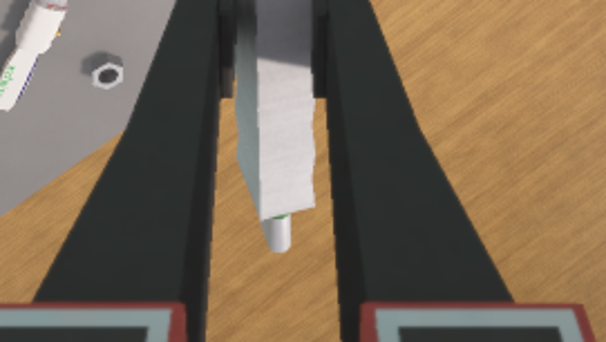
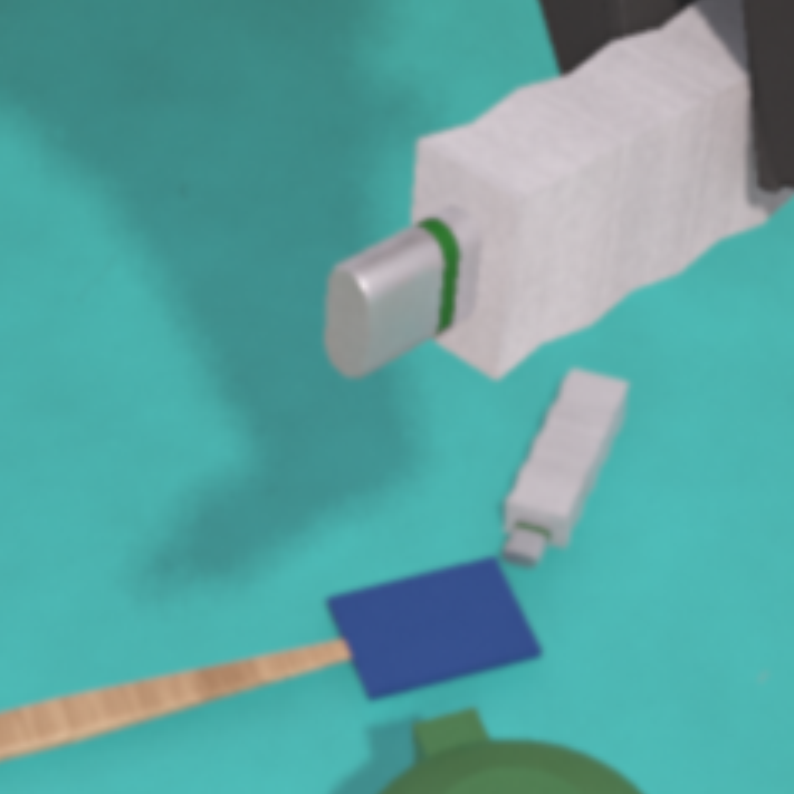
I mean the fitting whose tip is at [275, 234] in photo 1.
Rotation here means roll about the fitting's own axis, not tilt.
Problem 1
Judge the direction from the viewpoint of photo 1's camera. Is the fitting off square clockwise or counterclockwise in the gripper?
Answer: counterclockwise
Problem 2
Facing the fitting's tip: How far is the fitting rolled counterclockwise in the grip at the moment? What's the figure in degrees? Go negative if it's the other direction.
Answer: -17.3
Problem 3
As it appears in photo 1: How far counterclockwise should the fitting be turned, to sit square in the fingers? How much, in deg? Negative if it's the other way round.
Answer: -17.3
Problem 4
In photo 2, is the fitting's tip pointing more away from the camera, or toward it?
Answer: toward
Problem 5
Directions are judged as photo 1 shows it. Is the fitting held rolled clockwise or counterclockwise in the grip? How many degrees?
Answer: counterclockwise, 17.3 deg
